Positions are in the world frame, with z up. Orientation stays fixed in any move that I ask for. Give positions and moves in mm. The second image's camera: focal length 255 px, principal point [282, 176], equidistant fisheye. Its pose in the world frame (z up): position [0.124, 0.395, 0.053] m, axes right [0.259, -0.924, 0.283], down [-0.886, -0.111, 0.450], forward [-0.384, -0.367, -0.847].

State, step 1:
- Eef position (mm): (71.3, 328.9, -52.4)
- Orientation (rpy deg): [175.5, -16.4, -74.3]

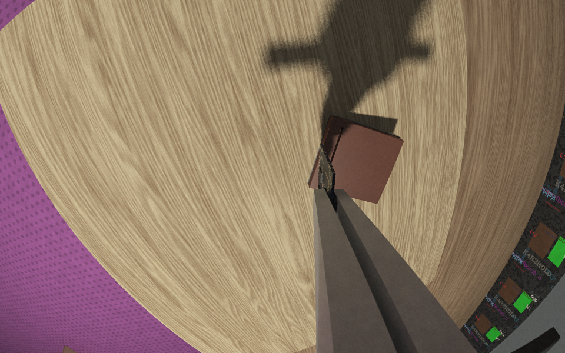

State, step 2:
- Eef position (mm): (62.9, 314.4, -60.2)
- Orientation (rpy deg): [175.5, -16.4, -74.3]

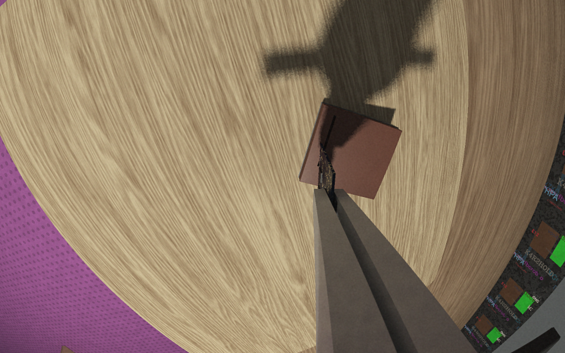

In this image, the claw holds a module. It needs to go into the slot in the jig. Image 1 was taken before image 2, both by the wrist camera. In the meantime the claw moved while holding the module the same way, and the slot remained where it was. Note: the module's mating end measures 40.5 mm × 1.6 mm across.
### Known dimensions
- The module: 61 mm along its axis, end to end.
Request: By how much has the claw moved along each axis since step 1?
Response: (-8.4, -14.5, -7.8)

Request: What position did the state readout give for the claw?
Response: (62.9, 314.4, -60.2)
